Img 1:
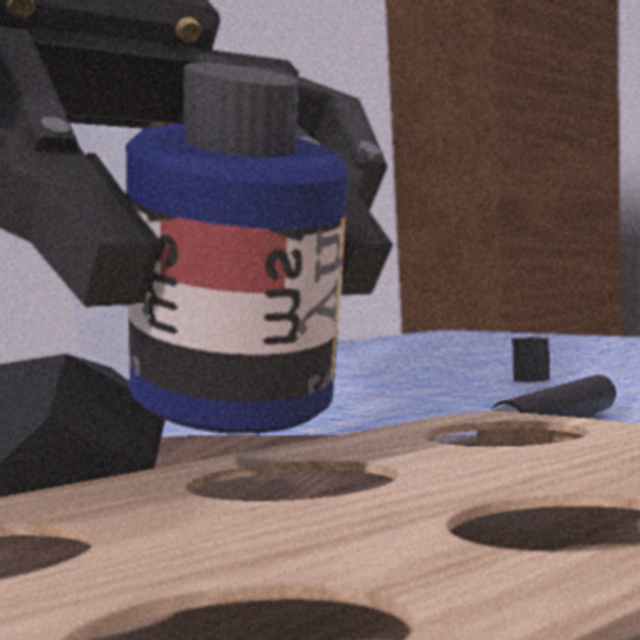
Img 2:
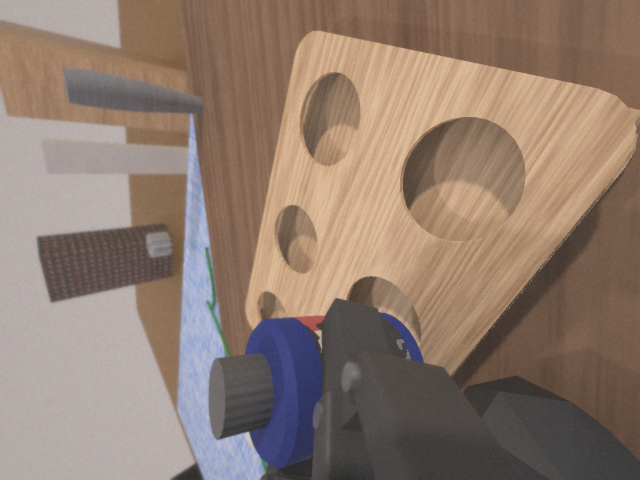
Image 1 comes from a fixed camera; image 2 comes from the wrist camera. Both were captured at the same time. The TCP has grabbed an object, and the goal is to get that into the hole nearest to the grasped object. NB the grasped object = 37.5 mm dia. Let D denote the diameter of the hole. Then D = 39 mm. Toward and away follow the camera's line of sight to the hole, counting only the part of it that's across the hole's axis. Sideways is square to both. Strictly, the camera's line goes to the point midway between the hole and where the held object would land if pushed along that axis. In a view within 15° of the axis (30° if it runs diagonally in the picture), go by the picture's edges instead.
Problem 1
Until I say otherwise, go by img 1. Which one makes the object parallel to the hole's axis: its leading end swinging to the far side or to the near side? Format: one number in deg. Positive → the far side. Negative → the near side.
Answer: -16
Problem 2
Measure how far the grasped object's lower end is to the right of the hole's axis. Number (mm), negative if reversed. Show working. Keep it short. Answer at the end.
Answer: Leading end at (234, 398), hole at (294, 479)
Gap along the axis ≈ 14.3 mm
Pushed straight in, it lands at (239, 470)
Its miss has a component of 54.0 px left
Scale that way ≈ 5.39 px/mm
Offset = 54.0 / 5.39 = 10.0 mm
So: -10.0
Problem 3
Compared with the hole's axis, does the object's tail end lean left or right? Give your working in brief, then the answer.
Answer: Leading end at (234, 398)
50 mm back along its center line: (240, 134)
If it were straight, that would be at (212, 129)
The difference has a component of 29.2 px right
At about 5.83 px/mm, that's 29.2 / 5.83 = 5.0 mm
Its tail end leans asin(5.0 / 50) = 6° that way, so its leading end points left
So: Right
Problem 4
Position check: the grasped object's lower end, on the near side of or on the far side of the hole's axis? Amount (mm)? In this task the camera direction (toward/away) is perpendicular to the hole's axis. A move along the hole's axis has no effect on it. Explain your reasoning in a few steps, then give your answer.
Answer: Img 1: leading end at (234, 398), hole at (294, 479)
Img 2: leading end at (387, 364), hole at (379, 320)
Let g be the gap along the axis, d the offset away from img 1's camera, and s the offset to the right in img 1
s ≈ -10.0 mm
In img 1 it looks 16.4 mm out along the axis: 0.98 g + 0.19 d = 16.4
In img 2 it looks 14.7 mm across the axis (down is positive): 0.97 d - 0.26 s = 14.7
Solving: g = 14.3 mm, d = 12.5 mm
So: Far side, 12.5 mm
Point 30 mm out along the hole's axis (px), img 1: (283, 319)
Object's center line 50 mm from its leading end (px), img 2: (254, 389)
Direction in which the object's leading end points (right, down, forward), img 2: [0.85, 0.08, 0.52]
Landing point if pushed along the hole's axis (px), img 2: (408, 349)
